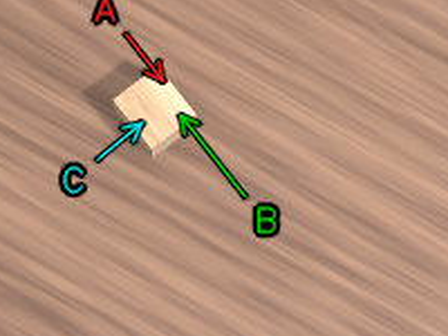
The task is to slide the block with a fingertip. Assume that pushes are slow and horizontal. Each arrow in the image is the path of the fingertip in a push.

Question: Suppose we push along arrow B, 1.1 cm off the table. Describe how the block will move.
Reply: It slides, and turns counterclockwise by about 20° (seen from above).
